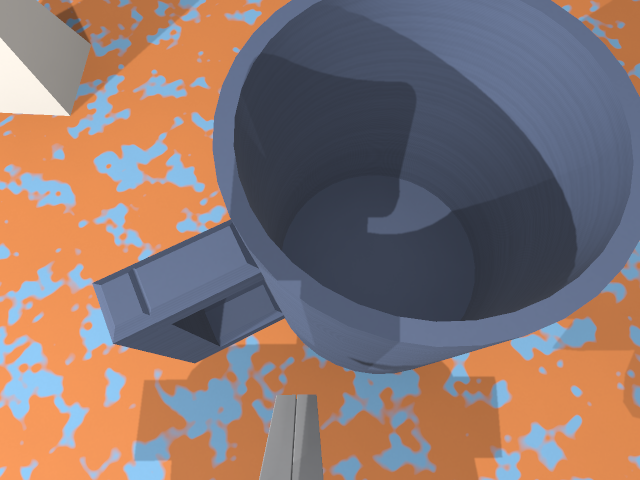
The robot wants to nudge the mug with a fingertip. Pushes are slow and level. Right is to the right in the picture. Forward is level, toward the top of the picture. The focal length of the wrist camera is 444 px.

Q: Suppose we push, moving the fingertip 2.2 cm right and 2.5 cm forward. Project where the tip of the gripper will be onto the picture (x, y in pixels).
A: [392, 307]

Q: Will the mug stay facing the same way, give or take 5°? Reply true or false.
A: false
